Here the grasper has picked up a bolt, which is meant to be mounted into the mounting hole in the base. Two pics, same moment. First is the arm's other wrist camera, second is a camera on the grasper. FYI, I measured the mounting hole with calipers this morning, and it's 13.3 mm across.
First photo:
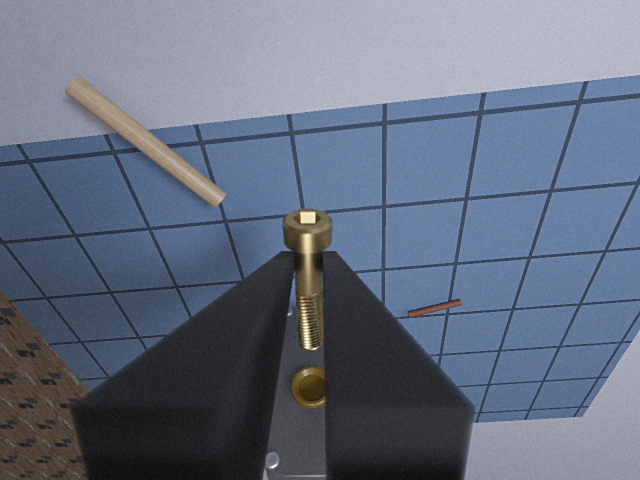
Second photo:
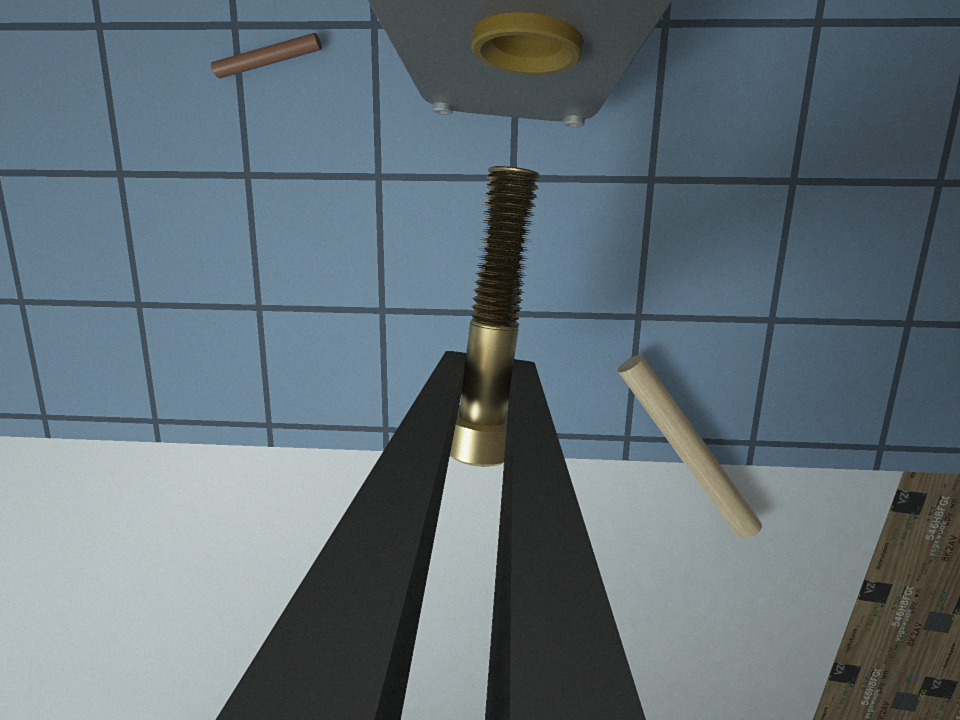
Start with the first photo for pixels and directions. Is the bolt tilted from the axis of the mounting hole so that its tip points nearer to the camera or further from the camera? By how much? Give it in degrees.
1 degree nearer
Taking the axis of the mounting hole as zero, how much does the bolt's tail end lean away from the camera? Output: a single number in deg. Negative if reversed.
1
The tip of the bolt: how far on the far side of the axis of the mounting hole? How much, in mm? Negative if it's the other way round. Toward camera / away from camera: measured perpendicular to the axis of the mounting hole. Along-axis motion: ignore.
10.4
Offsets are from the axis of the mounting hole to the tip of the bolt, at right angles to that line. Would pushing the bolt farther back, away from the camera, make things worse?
Yes
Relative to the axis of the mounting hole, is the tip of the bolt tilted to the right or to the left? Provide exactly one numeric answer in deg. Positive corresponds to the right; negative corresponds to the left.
-1
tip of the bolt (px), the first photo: (310, 340)
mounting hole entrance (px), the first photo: (311, 384)
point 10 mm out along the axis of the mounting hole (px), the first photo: (311, 371)
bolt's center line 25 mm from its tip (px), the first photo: (309, 302)
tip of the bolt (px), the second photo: (514, 170)
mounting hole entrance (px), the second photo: (525, 55)
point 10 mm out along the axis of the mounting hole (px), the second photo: (519, 112)
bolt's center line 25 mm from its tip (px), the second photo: (499, 285)
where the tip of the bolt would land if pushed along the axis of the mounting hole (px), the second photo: (525, 75)
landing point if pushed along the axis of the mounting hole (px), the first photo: (311, 365)
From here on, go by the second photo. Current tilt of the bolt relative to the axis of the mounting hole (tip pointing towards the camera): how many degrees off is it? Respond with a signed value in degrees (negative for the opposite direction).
1
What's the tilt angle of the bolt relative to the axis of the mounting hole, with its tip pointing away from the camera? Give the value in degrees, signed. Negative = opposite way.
-1
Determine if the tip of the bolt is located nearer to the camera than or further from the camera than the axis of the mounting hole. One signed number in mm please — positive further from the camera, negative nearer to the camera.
10.4
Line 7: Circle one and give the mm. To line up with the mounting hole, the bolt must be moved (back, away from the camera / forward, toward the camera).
Forward, toward the camera, 10.4 mm
